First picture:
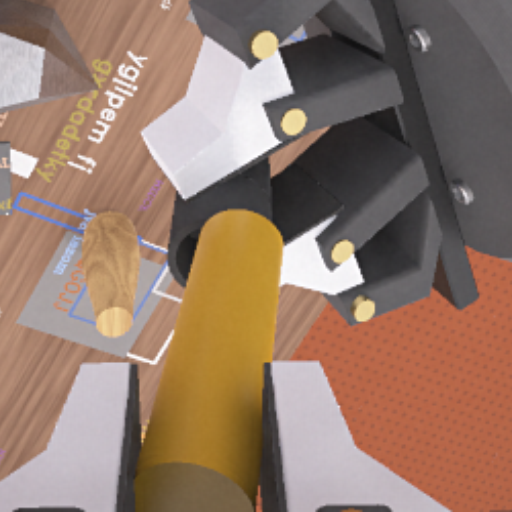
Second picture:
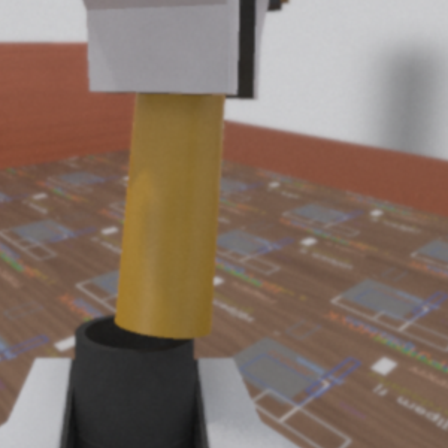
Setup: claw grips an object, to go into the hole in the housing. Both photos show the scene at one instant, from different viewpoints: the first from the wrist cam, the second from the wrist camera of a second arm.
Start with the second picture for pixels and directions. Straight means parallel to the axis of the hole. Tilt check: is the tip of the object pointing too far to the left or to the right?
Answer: left
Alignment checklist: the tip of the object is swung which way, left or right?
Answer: left
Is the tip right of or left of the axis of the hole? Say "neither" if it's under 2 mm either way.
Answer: Right
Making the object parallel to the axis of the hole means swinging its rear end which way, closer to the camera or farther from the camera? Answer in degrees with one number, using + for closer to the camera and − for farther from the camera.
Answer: +5
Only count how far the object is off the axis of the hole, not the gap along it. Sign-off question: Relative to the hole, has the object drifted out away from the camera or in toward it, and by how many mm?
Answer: In toward the camera, 5 mm
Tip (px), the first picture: (241, 245)
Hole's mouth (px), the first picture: (220, 260)
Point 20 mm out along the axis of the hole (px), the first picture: (215, 363)
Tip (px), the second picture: (162, 325)
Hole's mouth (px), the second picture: (134, 331)
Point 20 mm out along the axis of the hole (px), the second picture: (134, 194)
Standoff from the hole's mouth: 2 mm
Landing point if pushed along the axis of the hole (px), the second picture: (162, 343)
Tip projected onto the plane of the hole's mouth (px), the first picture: (241, 234)
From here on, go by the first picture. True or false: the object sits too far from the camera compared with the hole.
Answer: False
